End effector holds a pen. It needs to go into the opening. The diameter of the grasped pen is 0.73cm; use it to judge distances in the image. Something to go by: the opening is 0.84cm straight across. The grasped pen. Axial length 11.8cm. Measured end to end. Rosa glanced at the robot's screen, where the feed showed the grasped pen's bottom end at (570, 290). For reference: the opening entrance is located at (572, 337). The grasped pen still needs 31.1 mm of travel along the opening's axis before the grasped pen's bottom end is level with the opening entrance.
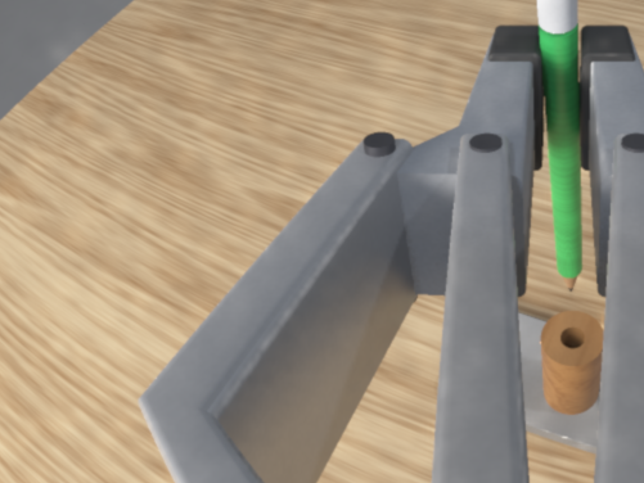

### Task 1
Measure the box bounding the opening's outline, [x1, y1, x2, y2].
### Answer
[560, 327, 585, 348]
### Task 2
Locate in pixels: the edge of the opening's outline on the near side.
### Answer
(572, 348)
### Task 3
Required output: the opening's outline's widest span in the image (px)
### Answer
25 px
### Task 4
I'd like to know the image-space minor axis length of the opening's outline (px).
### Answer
21 px
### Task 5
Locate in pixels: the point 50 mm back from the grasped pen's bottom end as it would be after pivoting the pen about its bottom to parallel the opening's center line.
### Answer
(572, 185)
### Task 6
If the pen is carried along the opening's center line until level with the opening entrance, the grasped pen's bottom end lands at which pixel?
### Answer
(569, 337)
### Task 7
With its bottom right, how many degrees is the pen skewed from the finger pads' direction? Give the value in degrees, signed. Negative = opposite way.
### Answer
2
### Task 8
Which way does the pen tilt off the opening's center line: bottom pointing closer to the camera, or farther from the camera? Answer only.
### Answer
farther
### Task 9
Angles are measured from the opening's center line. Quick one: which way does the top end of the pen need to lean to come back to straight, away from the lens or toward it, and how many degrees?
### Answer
Away from the lens, 5°
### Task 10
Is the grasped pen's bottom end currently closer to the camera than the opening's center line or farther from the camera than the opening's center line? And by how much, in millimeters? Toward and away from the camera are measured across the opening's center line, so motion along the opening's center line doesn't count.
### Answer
0.0 mm
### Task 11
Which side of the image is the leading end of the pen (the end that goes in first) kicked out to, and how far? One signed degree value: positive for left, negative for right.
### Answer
-2°
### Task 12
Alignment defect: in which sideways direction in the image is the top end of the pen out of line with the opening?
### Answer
Left
